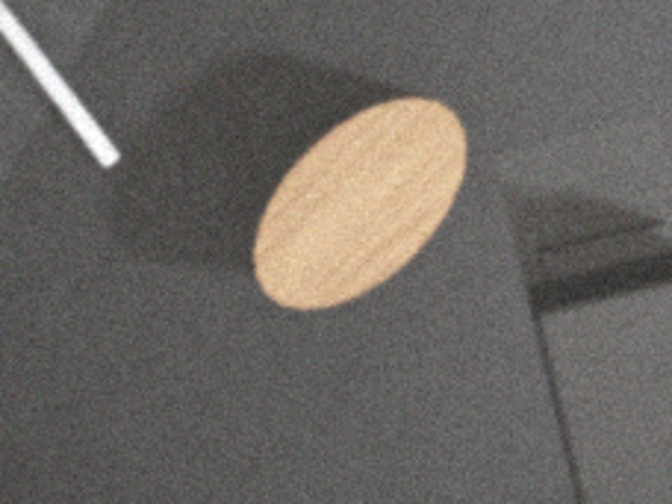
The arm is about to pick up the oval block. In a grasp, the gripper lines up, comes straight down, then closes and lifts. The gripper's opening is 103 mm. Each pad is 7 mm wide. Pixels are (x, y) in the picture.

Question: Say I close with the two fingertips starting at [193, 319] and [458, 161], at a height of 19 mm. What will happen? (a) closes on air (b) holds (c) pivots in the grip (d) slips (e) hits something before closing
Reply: e
